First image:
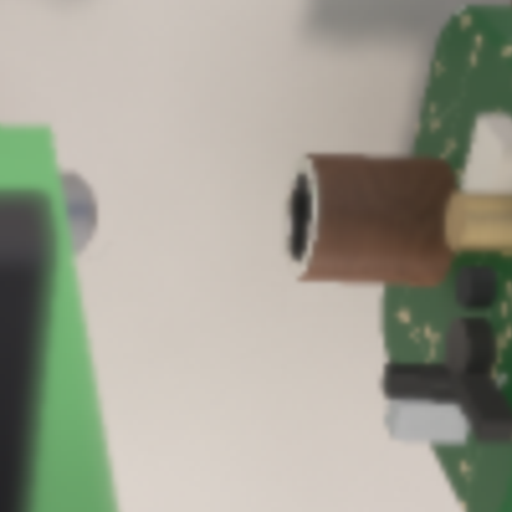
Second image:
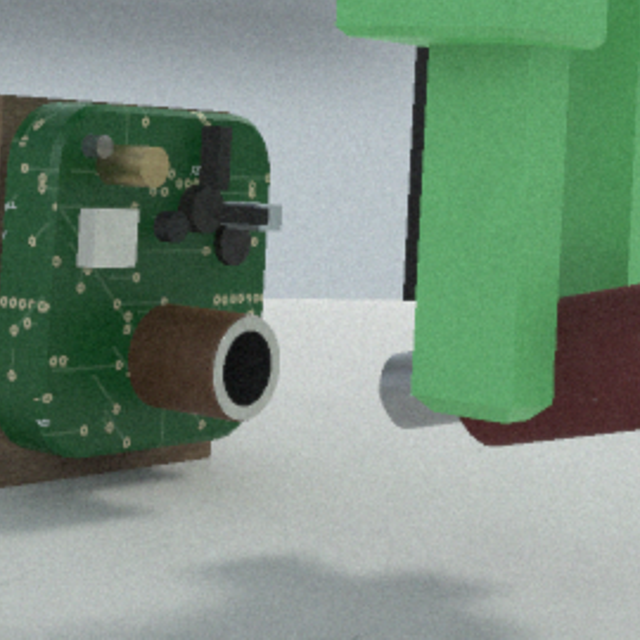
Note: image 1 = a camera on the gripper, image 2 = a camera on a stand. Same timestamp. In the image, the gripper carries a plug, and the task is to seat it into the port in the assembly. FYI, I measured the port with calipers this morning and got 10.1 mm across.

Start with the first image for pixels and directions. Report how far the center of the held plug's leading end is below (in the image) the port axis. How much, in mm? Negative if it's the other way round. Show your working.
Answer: Leading end at (86, 212), port at (299, 216)
Gap along the axis ≈ 23.5 mm
Pushed straight in, it lands at (298, 220)
Its miss has a component of 4.0 px toward the bottom of the picture
Scale that way ≈ 9.08 px/mm
Offset = 4.0 / 9.08 = 0.4 mm
Answer: +0.4
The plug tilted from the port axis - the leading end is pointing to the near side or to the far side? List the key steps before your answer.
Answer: If it were straight, the plug would be seen about 83° from end-on
It's seen about 70° from end-on
Its back end leans 83 - 70 = 13° to the near side, so its leading end points to the far side
Answer: Far side
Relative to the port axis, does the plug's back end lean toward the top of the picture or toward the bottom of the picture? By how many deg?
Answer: Down, 4°
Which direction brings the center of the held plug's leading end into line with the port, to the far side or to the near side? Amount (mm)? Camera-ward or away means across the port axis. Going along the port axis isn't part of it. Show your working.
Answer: The first image: leading end at (86, 212), port at (299, 216)
The second image: leading end at (394, 392), port at (247, 368)
Let g be the gap along the axis, d the offset away from the first image's camera, and s the offset downward in the first image
s ≈ 0.4 mm
In the first image it looks 22.8 mm out along the axis: 0.97 g + 0.25 d = 22.8
In the second image it looks 0.1 mm across the axis (down is positive): 0.82 d - 0.57 s = 0.1
Solving: g = 23.4 mm, d = 0.4 mm
Answer: Near side, 0.4 mm
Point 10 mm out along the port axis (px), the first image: (209, 213)
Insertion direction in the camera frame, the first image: [1.00, 0.04, 0.00]
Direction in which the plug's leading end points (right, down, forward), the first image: [0.97, -0.06, 0.22]
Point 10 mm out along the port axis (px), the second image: (306, 377)
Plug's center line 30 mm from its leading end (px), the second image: (601, 362)
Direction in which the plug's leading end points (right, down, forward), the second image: [-0.75, 0.22, 0.62]
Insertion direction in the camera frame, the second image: [-0.78, -0.02, 0.63]
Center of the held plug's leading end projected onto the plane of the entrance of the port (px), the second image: (250, 369)
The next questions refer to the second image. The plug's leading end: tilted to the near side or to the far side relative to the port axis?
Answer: Far side
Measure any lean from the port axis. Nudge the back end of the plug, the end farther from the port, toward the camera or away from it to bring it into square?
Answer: Away from it
